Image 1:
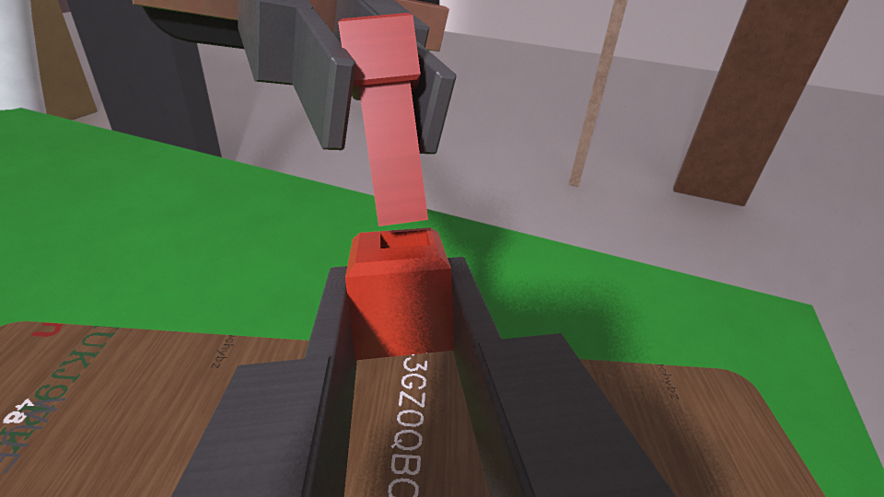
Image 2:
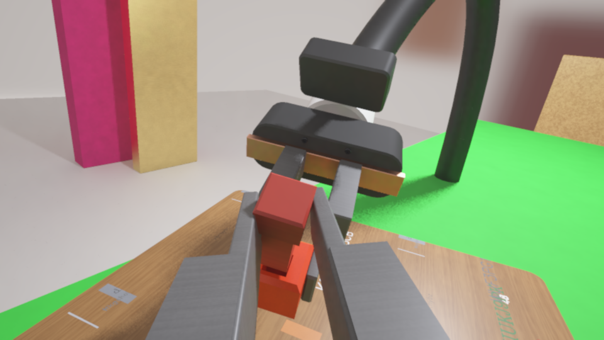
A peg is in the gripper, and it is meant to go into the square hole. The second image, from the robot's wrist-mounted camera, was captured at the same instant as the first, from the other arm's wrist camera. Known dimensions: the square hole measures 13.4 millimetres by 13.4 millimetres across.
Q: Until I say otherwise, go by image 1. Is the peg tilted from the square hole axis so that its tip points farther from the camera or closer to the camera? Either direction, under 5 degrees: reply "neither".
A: closer
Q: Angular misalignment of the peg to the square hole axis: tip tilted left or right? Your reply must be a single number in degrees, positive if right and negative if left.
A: 4
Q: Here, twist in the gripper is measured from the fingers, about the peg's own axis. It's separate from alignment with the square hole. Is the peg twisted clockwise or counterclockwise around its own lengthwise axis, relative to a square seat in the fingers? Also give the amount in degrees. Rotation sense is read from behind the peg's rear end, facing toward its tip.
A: 21 degrees clockwise
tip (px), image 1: [402, 221]
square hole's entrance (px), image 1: [404, 238]
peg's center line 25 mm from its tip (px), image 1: [390, 130]
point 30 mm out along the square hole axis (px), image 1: [396, 128]
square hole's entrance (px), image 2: [276, 261]
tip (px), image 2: [277, 255]
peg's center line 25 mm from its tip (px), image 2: [281, 231]
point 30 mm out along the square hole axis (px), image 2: [282, 219]
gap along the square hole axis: 5 mm
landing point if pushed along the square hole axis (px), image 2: [276, 261]
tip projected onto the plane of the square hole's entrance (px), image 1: [404, 238]
